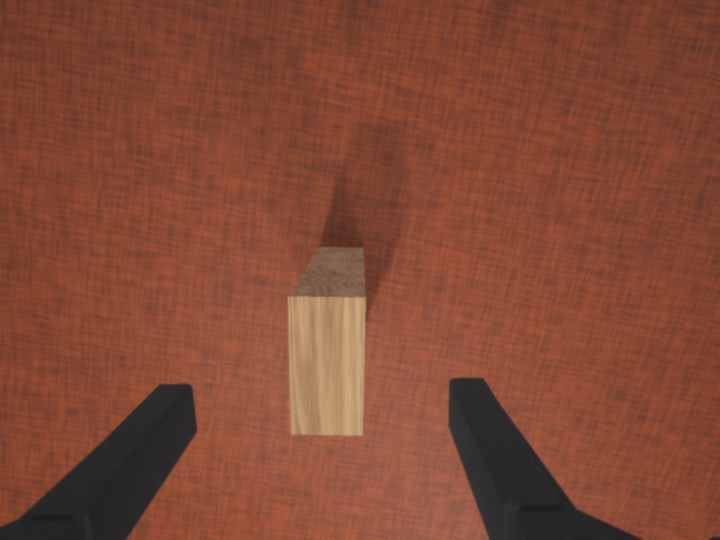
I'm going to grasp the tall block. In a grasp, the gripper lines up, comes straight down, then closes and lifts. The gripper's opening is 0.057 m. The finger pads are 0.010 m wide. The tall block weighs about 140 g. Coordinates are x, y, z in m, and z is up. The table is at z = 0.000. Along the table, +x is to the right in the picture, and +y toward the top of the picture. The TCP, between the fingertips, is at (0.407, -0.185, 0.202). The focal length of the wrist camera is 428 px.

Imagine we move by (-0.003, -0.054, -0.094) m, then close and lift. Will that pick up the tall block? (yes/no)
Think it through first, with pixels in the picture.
Open fingertips: (274, 410) and (396, 407)
Their height above the table: 0.107 m
Way in: clear.
The fingers overlap it by 0.022 m from their tips.
Width at the pads: 0.029 m
Once gripped, the pads press on it head-on.
Weight: about 140 g
Center of mass: (335, 318), 0.029 m horizontally from the middle of where it's gripped
The pads can hold that.
Answer: yes
